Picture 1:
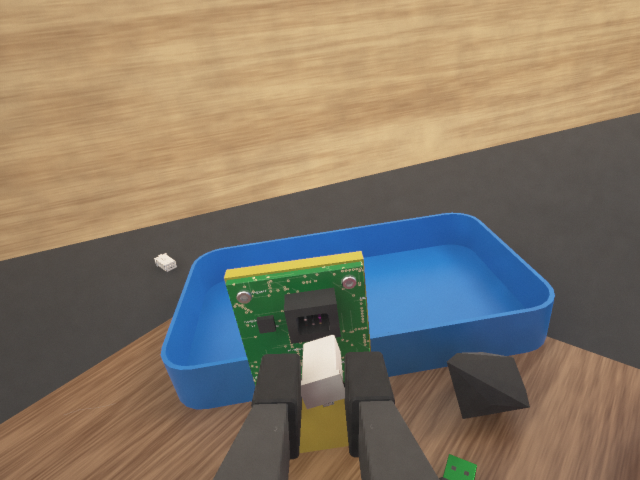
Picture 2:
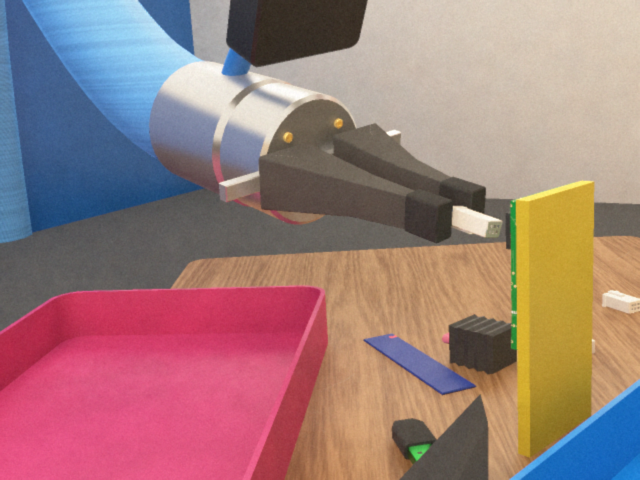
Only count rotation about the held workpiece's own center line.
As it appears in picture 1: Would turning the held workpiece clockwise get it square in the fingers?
Yes
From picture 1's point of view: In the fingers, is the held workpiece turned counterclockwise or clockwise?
Counterclockwise
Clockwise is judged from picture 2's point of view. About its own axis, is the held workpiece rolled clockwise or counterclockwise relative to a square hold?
Clockwise
